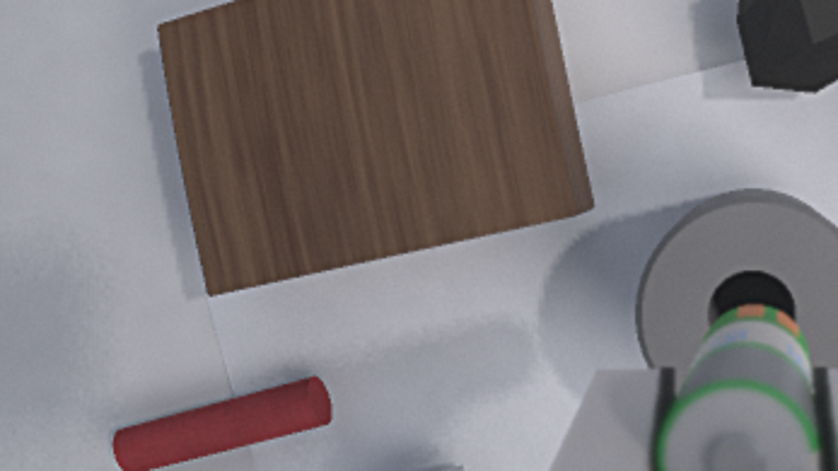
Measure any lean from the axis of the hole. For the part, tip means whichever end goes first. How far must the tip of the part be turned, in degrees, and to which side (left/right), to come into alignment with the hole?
2 degrees, left
